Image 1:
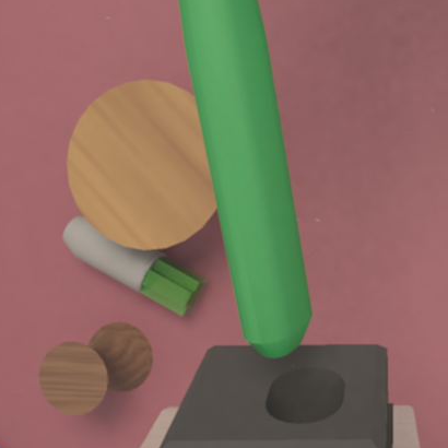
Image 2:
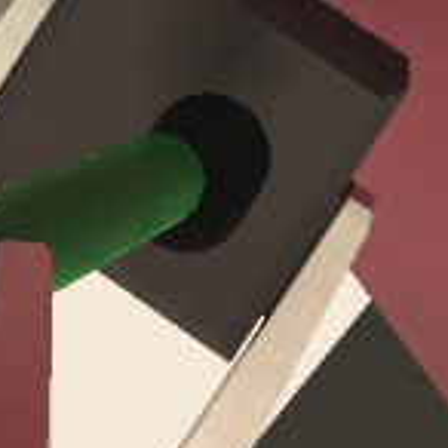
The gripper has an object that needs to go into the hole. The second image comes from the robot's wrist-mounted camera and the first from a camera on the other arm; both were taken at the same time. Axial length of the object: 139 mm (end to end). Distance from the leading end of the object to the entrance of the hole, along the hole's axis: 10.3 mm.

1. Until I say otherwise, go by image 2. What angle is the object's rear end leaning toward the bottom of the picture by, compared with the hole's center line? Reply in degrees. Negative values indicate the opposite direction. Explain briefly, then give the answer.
Leading end at (149, 184)
30 mm back along its center line: (73, 220)
If it were straight, that would be at (103, 240)
The difference has a component of 19.1 px toward the top of the picture
At about 11.97 px/mm, that's 19.1 / 11.97 = 1.6 mm
Its rear end leans asin(1.6 / 30) = 3° that way, so its leading end points toward the bottom of the picture
Answer: -3

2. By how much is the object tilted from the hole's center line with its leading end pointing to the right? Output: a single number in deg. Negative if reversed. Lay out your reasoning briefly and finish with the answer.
Leading end at (149, 184)
30 mm back along its center line: (73, 220)
If it were straight, that would be at (103, 240)
The difference has a component of 30.8 px to the left
At about 11.65 px/mm, that's 30.8 / 11.65 = 2.6 mm
Its rear end leans asin(2.6 / 30) = 5° that way, so its leading end points to the right
Answer: 5

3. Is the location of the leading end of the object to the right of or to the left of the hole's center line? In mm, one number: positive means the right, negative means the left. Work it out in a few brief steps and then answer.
Leading end at (149, 184), hole at (197, 172)
Gap along the axis ≈ 10.3 mm
Pushed straight in, it lands at (162, 169)
Its miss has a component of 34.7 px to the left
Scale that way ≈ 9.54 px/mm
Offset = 34.7 / 9.54 = 3.6 mm
Answer: -3.6

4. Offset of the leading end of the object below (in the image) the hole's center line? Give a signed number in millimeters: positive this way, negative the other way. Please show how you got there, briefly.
Leading end at (149, 184), hole at (197, 172)
Gap along the axis ≈ 10.3 mm
Pushed straight in, it lands at (162, 169)
Its miss has a component of 2.9 px toward the top of the picture
Scale that way ≈ 9.74 px/mm
Offset = 2.9 / 9.74 = 0.3 mm
Answer: -0.3

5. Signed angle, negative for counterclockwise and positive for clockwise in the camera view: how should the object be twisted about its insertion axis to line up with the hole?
-29°

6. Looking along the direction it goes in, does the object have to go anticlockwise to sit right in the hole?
Yes
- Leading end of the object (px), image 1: (282, 345)
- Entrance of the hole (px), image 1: (306, 393)
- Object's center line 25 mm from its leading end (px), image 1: (256, 202)
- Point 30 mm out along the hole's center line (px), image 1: (296, 229)
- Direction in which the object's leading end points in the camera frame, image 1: [0.11, 0.94, 0.32]
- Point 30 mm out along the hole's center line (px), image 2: (161, 223)
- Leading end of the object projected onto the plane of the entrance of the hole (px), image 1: (285, 399)
